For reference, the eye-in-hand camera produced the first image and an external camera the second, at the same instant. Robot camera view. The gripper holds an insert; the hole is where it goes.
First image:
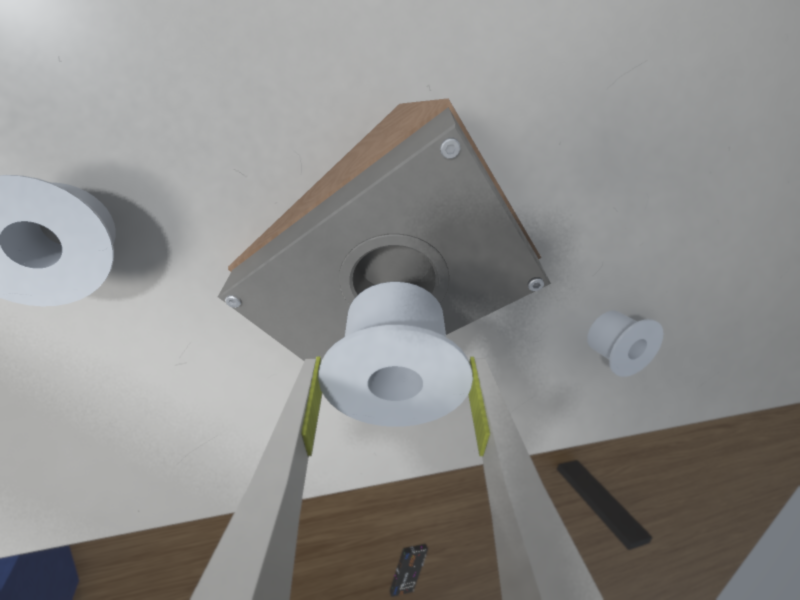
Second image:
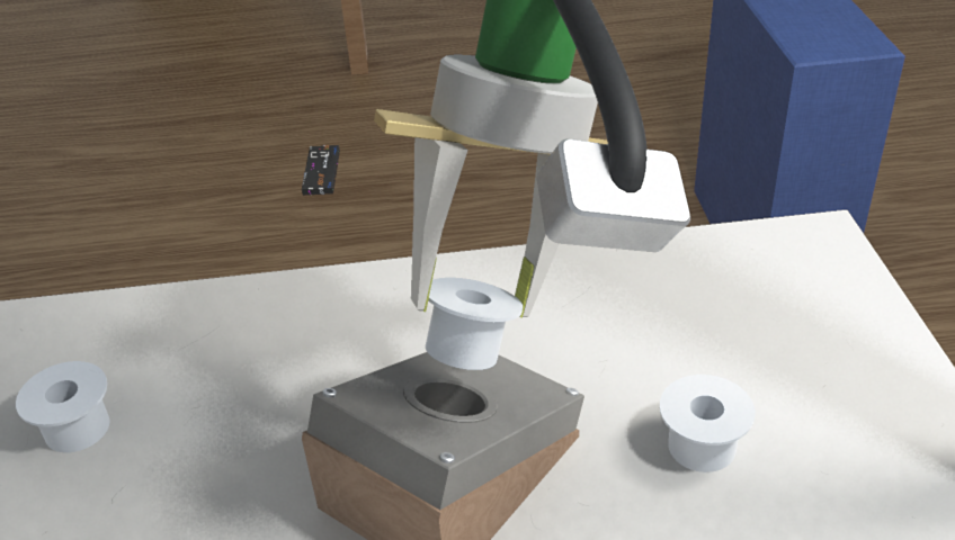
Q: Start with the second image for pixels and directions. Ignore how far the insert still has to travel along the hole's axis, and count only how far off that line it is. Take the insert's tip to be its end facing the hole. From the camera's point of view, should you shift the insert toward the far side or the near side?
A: The far side

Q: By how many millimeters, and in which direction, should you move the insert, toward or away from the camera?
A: 2.5 mm away from the camera
